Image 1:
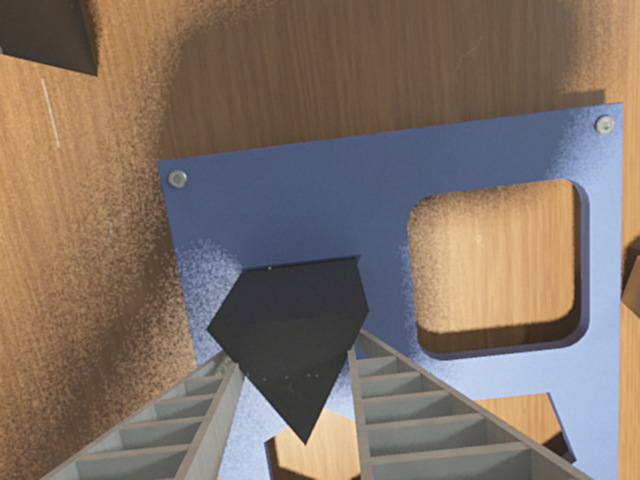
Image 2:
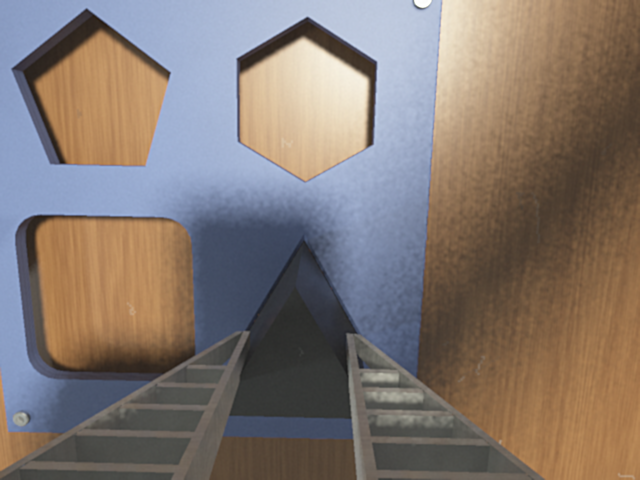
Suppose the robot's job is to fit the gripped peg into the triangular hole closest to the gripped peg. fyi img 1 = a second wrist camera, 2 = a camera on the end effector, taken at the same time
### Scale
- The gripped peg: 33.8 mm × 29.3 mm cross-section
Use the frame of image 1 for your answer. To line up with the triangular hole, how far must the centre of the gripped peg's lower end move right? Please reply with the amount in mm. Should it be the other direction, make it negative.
0.0
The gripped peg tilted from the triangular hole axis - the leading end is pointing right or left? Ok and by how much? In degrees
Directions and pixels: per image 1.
0°
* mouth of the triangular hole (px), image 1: [302, 296]
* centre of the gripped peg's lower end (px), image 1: [302, 297]
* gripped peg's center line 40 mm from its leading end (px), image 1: [294, 359]
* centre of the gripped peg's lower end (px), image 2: [303, 305]
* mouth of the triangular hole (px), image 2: [303, 305]
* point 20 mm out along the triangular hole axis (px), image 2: [300, 331]
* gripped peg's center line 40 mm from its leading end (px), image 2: [294, 370]
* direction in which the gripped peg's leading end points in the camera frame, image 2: [0.01, -0.21, 0.98]
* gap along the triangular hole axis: 0.4 mm
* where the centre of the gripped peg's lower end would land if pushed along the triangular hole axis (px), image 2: [303, 305]
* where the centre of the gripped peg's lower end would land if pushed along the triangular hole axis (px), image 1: [302, 296]
